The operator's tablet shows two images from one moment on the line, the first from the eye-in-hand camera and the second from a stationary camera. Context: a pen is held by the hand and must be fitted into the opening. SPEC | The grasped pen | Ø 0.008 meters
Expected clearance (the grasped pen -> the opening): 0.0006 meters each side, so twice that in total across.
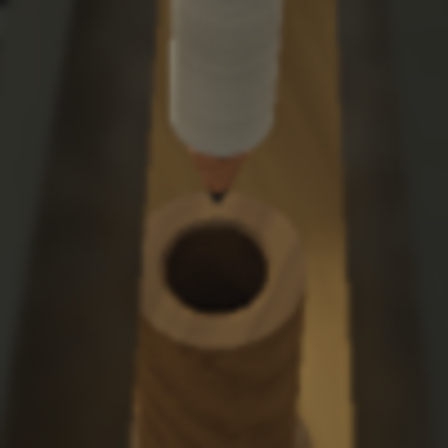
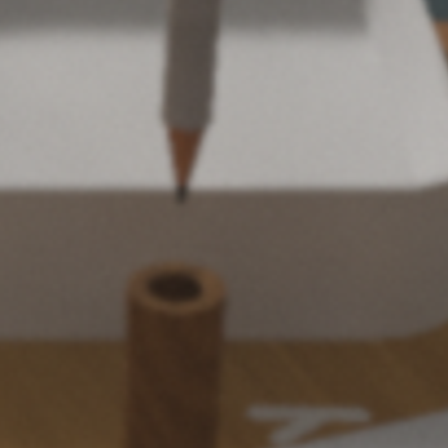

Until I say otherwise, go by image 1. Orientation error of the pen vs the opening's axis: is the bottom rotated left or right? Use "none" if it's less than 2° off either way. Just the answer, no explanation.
none

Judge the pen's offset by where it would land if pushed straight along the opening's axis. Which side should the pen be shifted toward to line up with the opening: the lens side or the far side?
the far side

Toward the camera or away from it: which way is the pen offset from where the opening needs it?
Toward
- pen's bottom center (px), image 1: (217, 200)
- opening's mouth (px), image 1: (216, 268)
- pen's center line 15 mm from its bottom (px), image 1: (221, 107)
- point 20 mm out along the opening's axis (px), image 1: (217, 160)
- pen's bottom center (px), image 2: (180, 202)
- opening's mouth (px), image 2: (176, 286)
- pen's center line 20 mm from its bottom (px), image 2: (188, 84)
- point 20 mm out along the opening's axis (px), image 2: (181, 174)
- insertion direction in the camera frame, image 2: [-0.02, 0.88, 0.48]
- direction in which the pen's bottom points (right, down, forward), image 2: [-0.05, 0.89, 0.46]
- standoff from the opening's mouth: 16.0 mm
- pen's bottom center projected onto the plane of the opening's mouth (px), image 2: (177, 292)
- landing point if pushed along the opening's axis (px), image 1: (216, 284)
